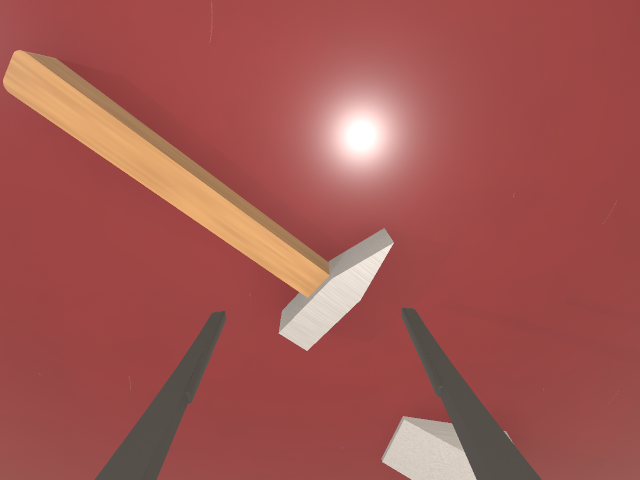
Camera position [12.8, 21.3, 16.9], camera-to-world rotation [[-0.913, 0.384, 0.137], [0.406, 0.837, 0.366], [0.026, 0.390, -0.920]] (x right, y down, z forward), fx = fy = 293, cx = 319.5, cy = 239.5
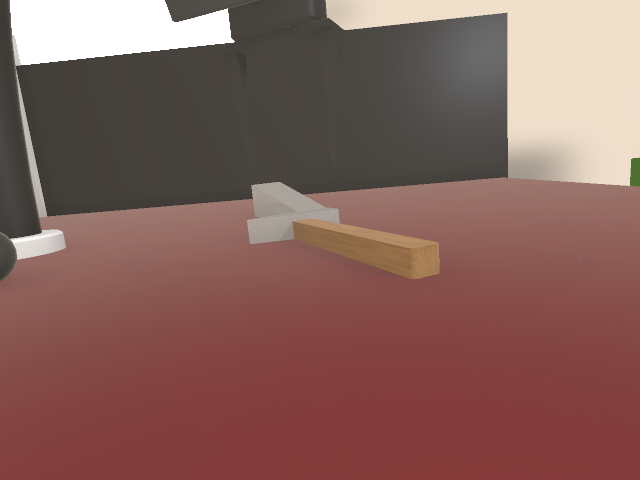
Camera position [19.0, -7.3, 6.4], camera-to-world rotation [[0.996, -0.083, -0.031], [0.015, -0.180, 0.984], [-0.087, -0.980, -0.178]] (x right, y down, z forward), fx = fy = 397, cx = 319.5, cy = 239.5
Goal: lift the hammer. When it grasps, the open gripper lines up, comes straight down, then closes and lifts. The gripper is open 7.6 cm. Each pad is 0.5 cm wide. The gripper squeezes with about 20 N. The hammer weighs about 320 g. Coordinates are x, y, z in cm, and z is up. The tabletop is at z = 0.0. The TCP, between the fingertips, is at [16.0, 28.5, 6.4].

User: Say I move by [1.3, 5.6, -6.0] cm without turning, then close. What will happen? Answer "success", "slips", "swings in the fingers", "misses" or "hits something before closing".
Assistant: slips

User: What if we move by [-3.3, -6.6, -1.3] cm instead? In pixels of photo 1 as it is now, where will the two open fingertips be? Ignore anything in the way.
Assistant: [218, 130] and [421, 129]

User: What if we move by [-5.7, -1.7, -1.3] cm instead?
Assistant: [330, 218] and [507, 216]
